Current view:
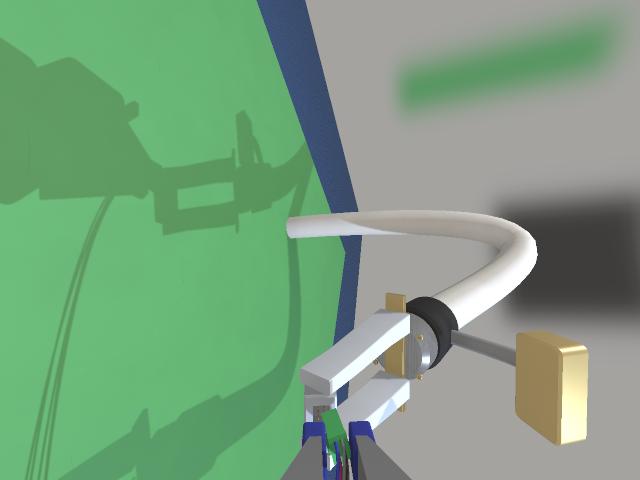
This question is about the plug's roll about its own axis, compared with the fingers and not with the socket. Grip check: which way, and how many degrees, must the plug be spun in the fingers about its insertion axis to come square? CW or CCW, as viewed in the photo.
CW 14°
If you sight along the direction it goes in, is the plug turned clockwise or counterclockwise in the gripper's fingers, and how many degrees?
Counterclockwise, 14 degrees
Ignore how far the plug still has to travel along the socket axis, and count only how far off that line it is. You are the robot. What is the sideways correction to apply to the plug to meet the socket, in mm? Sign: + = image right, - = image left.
-5.2 mm
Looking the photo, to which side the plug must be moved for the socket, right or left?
Left
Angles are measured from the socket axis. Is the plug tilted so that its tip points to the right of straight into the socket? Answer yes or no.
no
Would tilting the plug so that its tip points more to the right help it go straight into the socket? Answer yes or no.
yes
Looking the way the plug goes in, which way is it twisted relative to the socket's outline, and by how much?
Counterclockwise, 14°
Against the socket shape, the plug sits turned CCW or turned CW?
CCW
